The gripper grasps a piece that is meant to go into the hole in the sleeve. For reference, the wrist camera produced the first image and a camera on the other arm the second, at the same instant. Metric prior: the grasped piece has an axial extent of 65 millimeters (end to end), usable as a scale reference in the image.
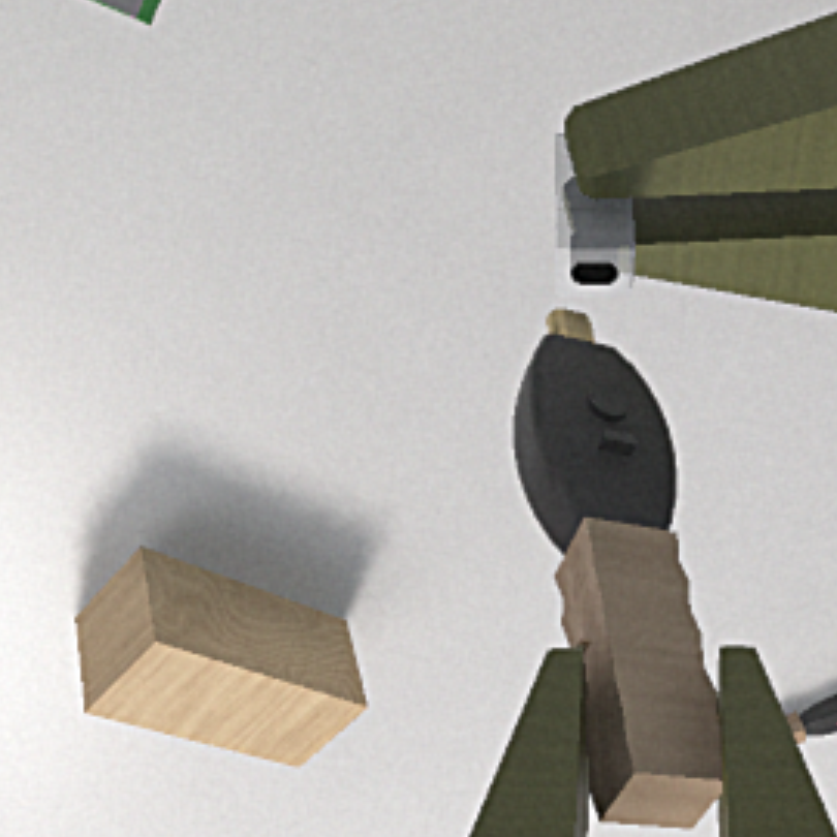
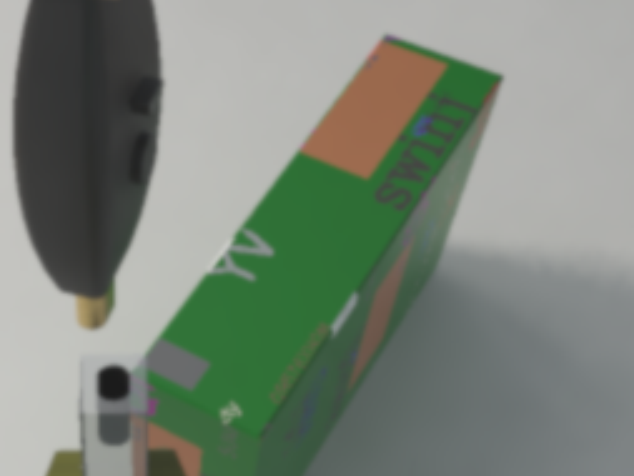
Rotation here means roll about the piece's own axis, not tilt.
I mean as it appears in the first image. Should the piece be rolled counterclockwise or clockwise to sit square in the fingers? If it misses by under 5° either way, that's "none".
Counterclockwise
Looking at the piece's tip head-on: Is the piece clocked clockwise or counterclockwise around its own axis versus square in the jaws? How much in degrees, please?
24° counterclockwise
